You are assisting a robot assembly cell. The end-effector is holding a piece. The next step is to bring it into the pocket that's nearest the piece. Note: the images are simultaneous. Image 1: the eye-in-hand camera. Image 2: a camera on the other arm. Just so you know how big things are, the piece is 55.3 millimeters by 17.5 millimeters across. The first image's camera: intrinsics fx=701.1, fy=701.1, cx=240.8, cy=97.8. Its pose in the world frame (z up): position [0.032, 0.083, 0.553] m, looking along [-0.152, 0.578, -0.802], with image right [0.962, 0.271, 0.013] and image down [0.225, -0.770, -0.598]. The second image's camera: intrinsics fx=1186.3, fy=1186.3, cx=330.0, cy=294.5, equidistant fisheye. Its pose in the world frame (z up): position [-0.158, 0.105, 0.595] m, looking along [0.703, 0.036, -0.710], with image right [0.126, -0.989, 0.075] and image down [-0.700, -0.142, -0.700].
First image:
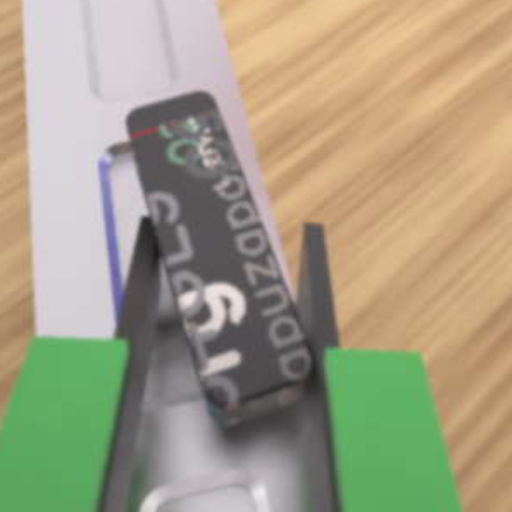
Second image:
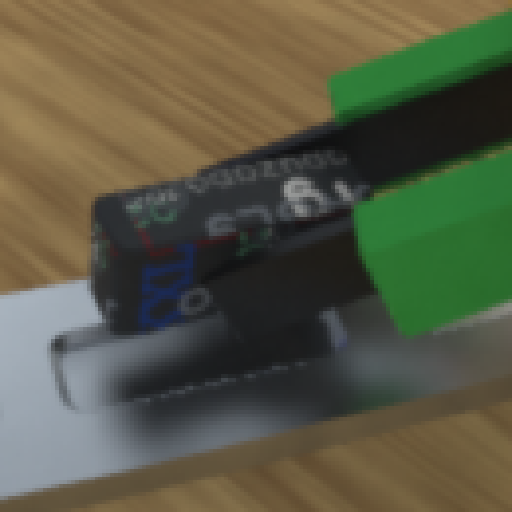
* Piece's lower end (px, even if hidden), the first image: (212, 271)
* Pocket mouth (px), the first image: (162, 255)
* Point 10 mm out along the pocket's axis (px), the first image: (158, 234)
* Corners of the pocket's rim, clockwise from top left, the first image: (105, 152), (183, 138), (232, 381), (135, 403)
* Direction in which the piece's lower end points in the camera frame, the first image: [-0.03, 0.52, 0.85]
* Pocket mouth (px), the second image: (198, 343)
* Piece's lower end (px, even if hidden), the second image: (224, 282)
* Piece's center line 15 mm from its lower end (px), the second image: (232, 227)
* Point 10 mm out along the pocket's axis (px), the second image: (198, 309)
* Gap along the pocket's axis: 6.5 mm
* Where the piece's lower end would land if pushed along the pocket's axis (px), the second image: (224, 304)
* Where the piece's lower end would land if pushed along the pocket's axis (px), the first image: (213, 283)
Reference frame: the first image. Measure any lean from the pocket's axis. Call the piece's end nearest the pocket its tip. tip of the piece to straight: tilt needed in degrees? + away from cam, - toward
-5°
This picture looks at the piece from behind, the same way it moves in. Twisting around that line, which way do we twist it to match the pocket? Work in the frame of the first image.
Clockwise.
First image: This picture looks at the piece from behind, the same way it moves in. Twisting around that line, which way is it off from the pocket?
Counterclockwise.
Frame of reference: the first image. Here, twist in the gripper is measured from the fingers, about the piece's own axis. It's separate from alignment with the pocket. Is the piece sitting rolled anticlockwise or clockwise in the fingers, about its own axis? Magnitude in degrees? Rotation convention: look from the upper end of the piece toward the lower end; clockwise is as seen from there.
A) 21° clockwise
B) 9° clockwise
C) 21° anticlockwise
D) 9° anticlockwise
C
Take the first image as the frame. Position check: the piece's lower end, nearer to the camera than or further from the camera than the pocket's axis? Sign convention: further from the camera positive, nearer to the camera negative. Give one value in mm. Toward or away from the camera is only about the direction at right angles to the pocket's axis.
-7.9
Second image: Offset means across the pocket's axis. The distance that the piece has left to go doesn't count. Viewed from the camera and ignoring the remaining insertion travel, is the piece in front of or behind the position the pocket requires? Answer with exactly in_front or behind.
behind
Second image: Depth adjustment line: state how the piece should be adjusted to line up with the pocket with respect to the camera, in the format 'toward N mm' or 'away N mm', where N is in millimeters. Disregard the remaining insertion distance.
toward 11.3 mm
